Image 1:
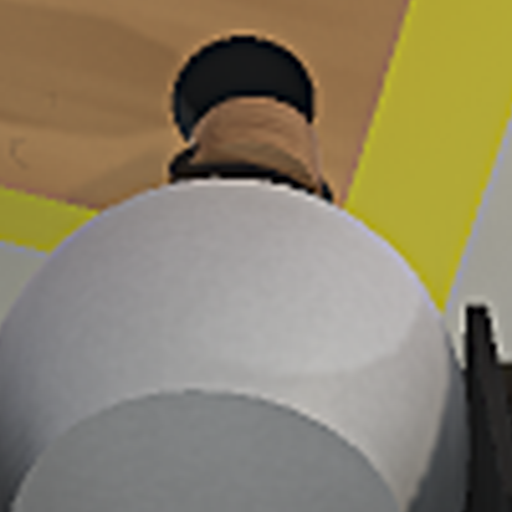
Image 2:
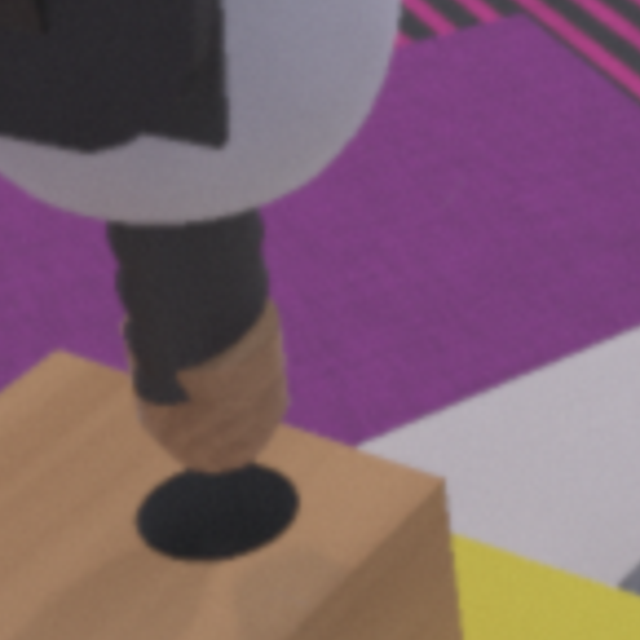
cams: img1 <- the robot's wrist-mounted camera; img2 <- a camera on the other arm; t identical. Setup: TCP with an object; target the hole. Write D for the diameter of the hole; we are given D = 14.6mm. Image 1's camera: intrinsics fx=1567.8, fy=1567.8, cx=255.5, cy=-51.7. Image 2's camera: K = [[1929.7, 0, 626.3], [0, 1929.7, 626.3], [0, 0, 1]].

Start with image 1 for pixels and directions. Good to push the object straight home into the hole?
No. Tilt the object's back end 3° right and 5° to the near side, pivoting on its tip. Move the object 1.4 mm left and 0.7 mm to the near side. Then push it straight in.
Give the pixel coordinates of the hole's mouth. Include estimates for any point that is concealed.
(243, 103)
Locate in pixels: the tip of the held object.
(257, 138)
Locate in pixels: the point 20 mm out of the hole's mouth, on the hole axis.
(241, 189)
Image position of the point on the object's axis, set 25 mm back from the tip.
(240, 285)
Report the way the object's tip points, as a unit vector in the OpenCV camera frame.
[0.06, -0.37, 0.93]
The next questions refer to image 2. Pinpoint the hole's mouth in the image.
(217, 510)
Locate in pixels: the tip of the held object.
(217, 436)
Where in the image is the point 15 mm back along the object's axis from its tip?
(197, 295)
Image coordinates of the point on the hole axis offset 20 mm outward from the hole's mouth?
(176, 319)
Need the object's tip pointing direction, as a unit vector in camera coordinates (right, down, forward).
[-0.04, 0.69, 0.72]
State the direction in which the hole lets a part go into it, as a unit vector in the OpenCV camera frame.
[0.03, 0.74, 0.67]
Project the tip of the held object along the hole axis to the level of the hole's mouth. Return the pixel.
(231, 501)
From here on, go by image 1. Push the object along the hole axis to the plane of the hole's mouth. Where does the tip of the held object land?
(257, 109)
